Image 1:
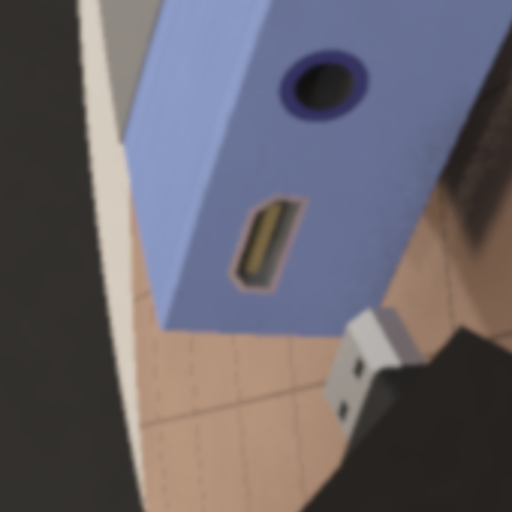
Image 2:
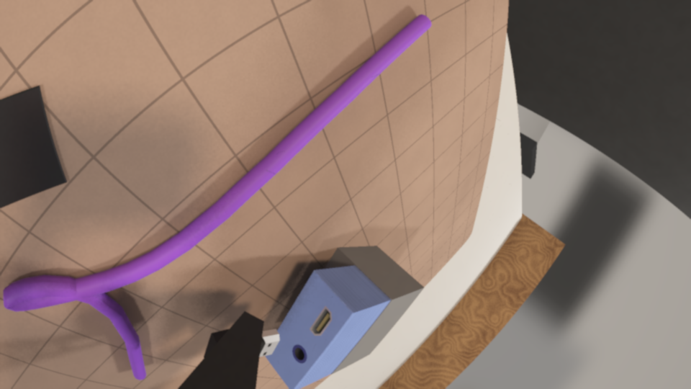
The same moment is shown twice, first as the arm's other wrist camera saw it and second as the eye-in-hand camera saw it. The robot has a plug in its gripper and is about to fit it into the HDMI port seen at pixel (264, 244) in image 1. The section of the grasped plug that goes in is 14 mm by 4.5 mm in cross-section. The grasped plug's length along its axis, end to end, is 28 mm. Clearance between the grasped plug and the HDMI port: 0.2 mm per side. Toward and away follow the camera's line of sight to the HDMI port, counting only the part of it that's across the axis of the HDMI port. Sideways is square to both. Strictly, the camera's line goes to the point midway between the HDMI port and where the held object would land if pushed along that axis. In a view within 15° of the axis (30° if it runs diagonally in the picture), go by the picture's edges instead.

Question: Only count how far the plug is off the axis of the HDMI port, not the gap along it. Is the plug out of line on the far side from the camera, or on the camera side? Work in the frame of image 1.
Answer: On the camera side, 6.6 mm.
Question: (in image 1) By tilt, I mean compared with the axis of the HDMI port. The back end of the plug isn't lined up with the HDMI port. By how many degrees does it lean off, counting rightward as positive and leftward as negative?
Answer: +7°
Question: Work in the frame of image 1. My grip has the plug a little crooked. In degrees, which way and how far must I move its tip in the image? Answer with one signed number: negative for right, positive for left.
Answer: -7°
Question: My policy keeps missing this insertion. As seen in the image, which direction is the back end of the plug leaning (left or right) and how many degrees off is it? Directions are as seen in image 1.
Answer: Right, 7 degrees
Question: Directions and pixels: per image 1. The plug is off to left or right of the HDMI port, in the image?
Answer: Right
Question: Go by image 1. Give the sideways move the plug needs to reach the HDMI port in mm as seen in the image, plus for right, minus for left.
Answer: -5.3 mm
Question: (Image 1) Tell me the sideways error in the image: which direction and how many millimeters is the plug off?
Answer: Right, 5.3 mm
